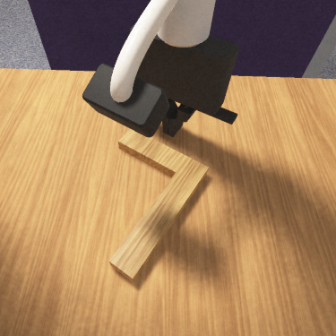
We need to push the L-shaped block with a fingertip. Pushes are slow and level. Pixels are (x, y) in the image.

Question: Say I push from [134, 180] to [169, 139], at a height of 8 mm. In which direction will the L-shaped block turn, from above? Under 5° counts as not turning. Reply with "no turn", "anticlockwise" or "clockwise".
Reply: clockwise
